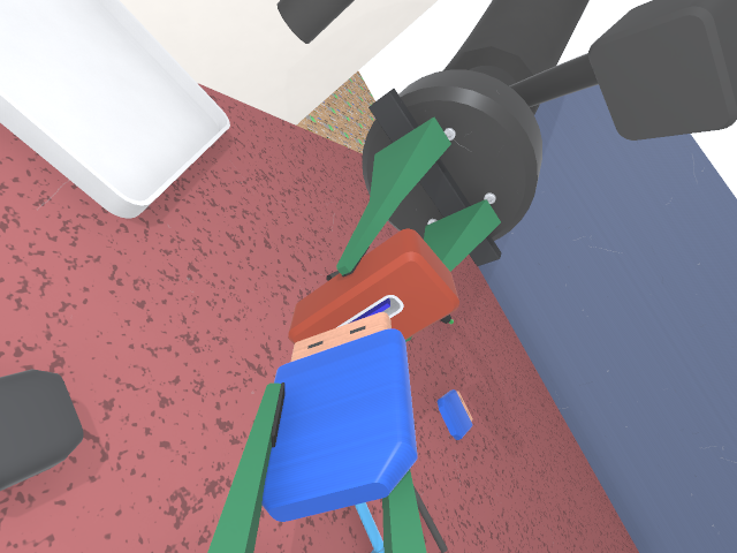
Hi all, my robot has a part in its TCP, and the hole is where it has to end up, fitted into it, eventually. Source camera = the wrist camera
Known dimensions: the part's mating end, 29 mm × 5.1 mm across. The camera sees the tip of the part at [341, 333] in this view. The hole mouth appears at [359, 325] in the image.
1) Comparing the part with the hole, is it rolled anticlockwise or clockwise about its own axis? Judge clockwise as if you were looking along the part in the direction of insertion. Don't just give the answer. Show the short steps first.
Across its tip, its midline runs from [296, 349] to [389, 316]
Matched to the hole, that would run from [303, 357] to [382, 307]
So it's rolled about 14° clockwise
Final answer: clockwise
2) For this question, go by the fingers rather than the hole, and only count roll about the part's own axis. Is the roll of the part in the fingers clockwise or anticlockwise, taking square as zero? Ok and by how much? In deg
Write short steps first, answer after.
Across its tip, its midline runs from [296, 349] to [389, 316]
Square in the fingers, that would run from [289, 329] to [393, 337]
So it's rolled about 30° anticlockwise
Final answer: anticlockwise, 30°
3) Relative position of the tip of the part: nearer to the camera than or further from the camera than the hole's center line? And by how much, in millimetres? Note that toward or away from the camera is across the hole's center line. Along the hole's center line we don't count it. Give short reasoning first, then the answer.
Tip at [341, 333], hole at [359, 325]
Gap along the axis ≈ 10.8 mm
Pushed straight in, it lands at [343, 309]
Its miss has a component of 14.7 px nearer to the camera
Scale that way ≈ 2.58 px/mm
Offset = 14.7 / 2.58 = 5.7 mm
Final answer: nearer, 5.7 mm
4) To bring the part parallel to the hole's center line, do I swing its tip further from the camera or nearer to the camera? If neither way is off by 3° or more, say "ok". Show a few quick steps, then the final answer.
If it were straight, the part would be seen about 41° from end-on
It's seen about 41° from end-on
Its tail end leans 41 - 41 = 0°
Final answer: ok
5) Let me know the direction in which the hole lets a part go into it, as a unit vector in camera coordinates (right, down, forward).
[0.02, -0.54, 0.84]
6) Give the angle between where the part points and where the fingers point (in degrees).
2°
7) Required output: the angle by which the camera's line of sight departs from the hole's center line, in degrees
40°
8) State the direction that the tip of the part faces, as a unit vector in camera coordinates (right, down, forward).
[0.02, -0.54, 0.84]
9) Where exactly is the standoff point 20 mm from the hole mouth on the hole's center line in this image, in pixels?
[357, 373]
